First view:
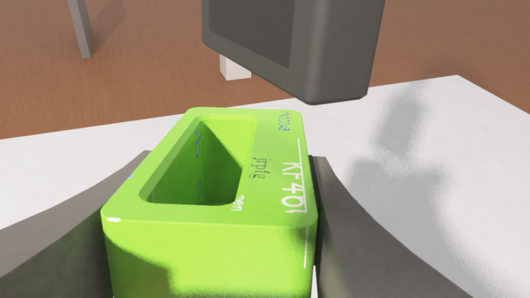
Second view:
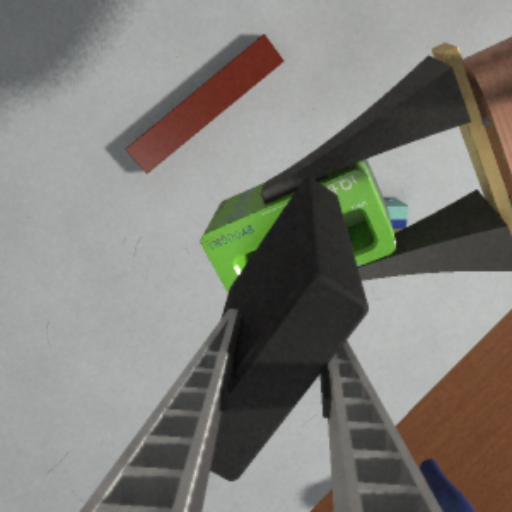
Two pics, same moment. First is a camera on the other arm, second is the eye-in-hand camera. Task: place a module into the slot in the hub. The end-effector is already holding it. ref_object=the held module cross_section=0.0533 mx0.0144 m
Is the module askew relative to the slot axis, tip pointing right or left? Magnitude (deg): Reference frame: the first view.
Left, 2°
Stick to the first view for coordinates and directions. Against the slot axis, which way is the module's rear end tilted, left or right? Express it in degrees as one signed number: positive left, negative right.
-2
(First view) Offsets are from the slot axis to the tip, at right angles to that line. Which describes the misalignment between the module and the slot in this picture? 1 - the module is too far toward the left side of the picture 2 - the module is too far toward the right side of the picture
2
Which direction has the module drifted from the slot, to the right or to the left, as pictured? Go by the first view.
It has drifted to the right.
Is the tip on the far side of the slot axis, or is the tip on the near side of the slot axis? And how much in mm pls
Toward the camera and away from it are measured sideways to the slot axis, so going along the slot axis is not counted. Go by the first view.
Far side, 0.1 mm
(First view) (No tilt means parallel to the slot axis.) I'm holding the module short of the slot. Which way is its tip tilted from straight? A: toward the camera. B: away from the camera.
B
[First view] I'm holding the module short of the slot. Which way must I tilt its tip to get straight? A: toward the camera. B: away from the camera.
A
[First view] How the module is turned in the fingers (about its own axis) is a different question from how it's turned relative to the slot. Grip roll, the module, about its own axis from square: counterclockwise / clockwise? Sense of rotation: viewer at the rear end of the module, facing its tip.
Clockwise
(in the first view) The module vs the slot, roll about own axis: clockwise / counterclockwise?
Counterclockwise
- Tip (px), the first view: (268, 66)
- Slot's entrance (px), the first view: (213, 146)
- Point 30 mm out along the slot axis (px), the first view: (209, 19)
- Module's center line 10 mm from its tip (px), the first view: (272, 22)
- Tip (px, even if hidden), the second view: (282, 244)
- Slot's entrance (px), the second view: (303, 252)
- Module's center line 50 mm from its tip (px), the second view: (278, 298)
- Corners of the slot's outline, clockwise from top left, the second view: (233, 260), (360, 208), (376, 245), (251, 293)
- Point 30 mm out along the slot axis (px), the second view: (299, 286)
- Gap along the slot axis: 19.9 mm
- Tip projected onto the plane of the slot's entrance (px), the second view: (286, 225)
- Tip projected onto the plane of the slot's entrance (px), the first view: (266, 146)
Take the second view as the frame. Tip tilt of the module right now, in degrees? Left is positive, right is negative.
+3°
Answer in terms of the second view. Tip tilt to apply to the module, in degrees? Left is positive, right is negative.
-3°
